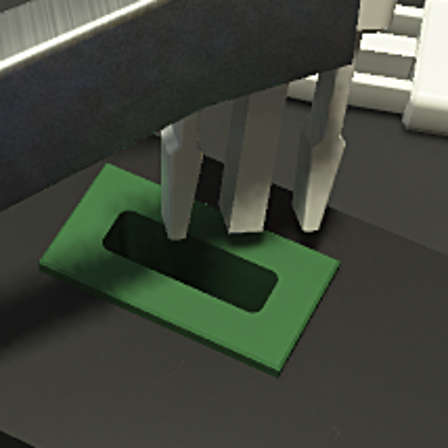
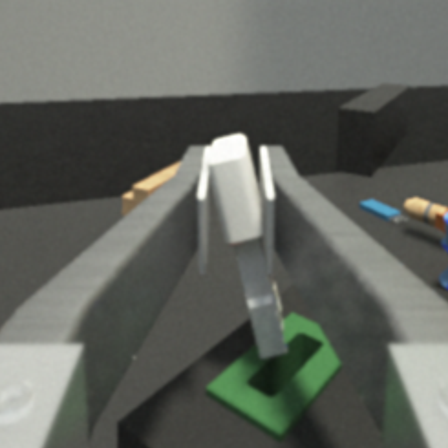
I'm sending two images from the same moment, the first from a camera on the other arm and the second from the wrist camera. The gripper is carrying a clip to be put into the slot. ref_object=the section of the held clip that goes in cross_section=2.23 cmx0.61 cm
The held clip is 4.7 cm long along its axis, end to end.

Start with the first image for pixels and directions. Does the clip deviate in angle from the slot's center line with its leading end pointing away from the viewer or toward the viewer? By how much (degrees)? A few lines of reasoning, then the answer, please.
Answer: If it were straight, the clip would be seen about 39° from end-on
It's seen about 55° from end-on
Its back end leans 55 - 39 = 16° away from the viewer, so its leading end points toward the viewer
=> toward, 16 degrees

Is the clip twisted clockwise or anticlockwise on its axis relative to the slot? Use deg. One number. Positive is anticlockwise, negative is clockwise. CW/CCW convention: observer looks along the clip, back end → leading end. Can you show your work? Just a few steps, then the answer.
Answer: Across its leading end, its midline runs from [164, 225] to [313, 216]
Matched to the slot, that would run from [171, 197] to [310, 245]
So it's rolled about 37° anticlockwise
=> 37

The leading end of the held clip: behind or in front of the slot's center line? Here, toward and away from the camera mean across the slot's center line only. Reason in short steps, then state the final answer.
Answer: The first image: leading end at [239, 220], slot at [189, 260]
The second image: leading end at [271, 331], slot at [287, 362]
Let g be the gap along the axis, d the offset away from the first image's camera, and s the offset to the right in the first image
s ≈ 5.8 mm
In the first image it looks 5.6 mm out along the axis: 0.6 g + 0.8 d - 0.03 s = 5.6
In the second image it looks -4.0 mm across the axis (right is positive): -0.98 d + 0.18 s = -4.0
Solving: g = 2.8 mm, d = 5.1 mm
=> behind
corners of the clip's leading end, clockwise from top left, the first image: [160, 211], [307, 202], [319, 230], [169, 239]
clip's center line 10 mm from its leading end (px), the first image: [250, 152]
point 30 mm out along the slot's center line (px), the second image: [291, 235]
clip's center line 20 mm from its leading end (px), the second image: [252, 251]
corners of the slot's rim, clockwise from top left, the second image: [244, 383], [299, 330], [325, 343], [272, 399]
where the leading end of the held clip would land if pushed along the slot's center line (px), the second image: [271, 341]
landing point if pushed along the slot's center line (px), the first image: [237, 233]
